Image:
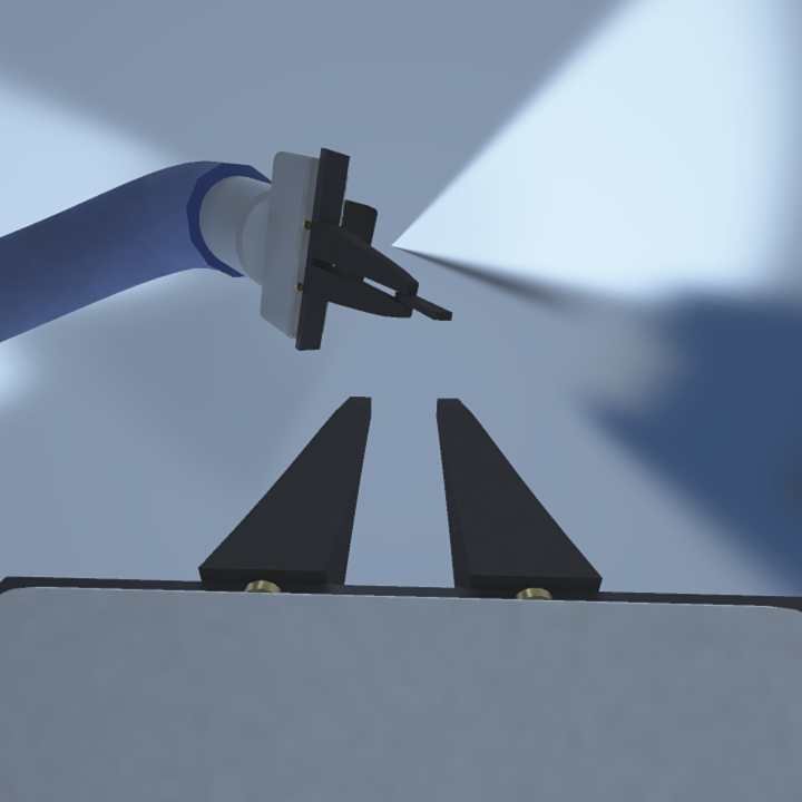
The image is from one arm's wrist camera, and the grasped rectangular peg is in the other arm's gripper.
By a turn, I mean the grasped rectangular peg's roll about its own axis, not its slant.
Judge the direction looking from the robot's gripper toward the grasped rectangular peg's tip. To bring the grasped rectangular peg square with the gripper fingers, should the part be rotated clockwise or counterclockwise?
Counterclockwise
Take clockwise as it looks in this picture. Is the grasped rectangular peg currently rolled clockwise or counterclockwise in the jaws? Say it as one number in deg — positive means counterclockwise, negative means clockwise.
+7
